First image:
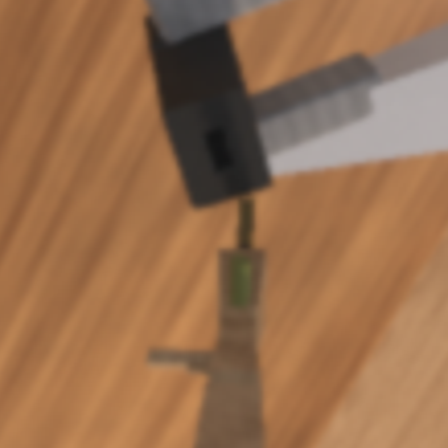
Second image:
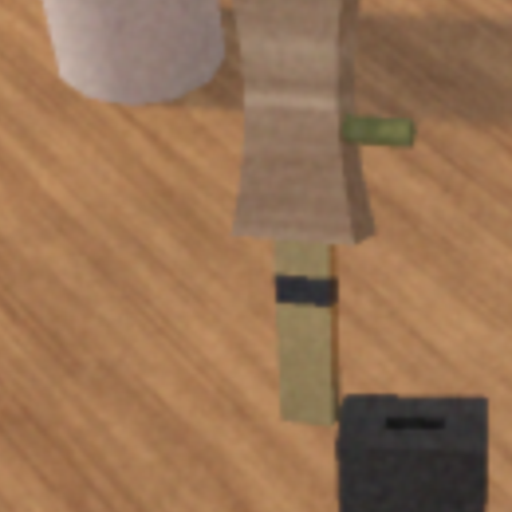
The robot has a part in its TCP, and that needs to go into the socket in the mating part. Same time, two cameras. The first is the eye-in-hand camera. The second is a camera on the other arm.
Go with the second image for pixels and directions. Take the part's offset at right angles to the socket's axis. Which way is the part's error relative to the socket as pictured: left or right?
Left
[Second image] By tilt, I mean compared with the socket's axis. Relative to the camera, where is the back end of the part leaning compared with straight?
Away from the camera
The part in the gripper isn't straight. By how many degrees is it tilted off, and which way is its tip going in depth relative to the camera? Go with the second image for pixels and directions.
9.4°, tip toward the camera
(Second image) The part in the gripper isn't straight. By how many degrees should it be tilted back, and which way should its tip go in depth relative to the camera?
9.4°, tip away from the camera
